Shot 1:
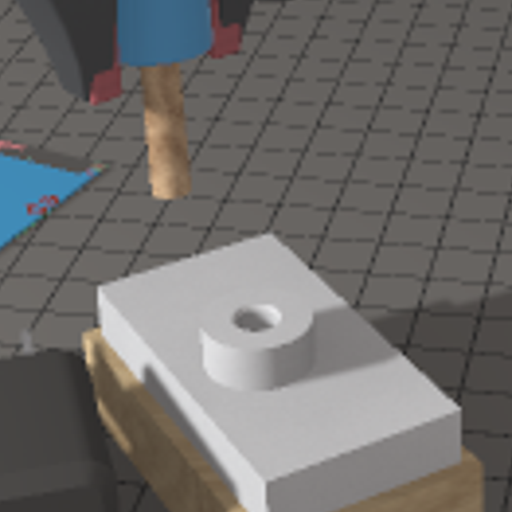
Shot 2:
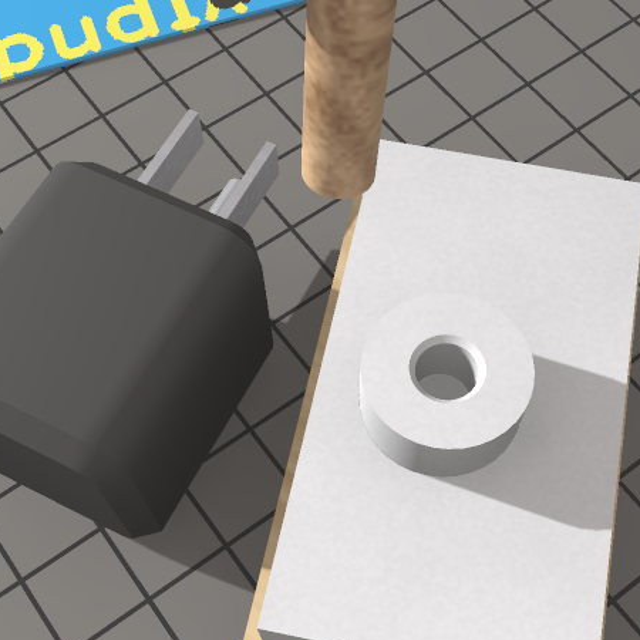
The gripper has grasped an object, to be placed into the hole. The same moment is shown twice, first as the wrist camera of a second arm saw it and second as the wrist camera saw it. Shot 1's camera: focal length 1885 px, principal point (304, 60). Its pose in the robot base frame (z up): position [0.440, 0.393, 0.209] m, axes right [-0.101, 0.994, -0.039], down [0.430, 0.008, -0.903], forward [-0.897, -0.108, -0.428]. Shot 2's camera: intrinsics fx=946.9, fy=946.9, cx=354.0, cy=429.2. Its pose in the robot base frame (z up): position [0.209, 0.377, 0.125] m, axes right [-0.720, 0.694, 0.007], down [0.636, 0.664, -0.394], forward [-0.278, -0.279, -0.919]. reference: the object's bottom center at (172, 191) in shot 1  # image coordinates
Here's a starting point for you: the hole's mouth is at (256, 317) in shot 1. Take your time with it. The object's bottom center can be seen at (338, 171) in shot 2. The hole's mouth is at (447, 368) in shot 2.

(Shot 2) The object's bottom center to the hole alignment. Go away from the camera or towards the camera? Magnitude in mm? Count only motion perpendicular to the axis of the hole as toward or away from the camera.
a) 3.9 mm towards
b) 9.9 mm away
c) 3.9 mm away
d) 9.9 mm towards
a
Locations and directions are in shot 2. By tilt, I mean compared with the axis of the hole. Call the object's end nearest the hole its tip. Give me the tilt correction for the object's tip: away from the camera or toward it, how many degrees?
Away from the camera, 8°
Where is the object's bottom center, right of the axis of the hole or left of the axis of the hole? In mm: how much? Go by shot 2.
Left, 12.4 mm
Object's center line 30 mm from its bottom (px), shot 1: (155, 16)
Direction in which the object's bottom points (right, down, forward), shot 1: [0.07, 0.95, 0.30]
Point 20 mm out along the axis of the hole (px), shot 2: (468, 269)
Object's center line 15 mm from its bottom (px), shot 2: (350, 20)
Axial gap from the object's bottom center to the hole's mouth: 27.5 mm
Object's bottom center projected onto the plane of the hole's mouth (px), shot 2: (340, 327)
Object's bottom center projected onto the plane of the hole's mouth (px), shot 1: (183, 332)
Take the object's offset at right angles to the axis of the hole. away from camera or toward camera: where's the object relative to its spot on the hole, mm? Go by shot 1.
toward camera, 2.8 mm
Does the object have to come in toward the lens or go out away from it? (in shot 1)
out
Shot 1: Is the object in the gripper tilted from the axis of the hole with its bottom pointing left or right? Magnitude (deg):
Right, 1°
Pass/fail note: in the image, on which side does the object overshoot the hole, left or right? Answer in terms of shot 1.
Left
